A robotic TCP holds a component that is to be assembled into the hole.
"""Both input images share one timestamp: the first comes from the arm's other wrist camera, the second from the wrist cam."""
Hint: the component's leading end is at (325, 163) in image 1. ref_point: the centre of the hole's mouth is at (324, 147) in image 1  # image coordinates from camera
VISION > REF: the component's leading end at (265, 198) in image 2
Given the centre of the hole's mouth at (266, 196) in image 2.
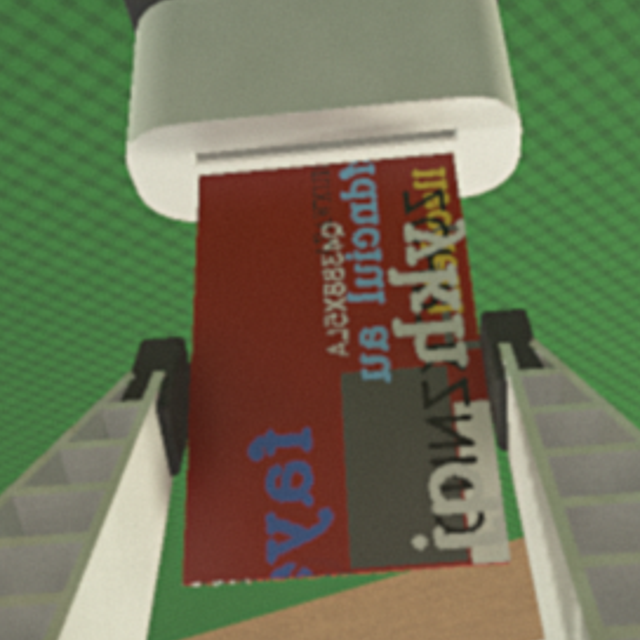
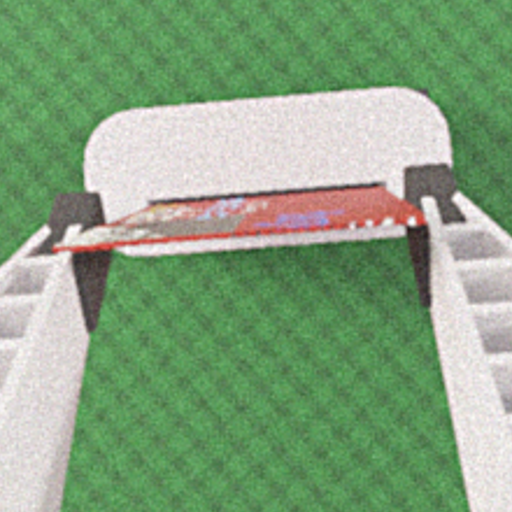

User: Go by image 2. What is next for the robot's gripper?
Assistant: It's lined up and straight, so push it straight in.
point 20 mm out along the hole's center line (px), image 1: (329, 223)
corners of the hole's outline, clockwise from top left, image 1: (194, 155), (456, 130), (456, 138), (196, 163)
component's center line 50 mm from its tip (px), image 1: (335, 377)
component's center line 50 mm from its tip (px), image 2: (253, 215)
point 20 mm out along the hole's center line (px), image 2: (261, 202)
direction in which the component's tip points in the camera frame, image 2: [0.05, 0.02, 1.00]
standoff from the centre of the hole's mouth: 5 mm
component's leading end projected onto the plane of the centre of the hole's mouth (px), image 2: (266, 197)
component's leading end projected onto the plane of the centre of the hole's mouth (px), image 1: (324, 146)
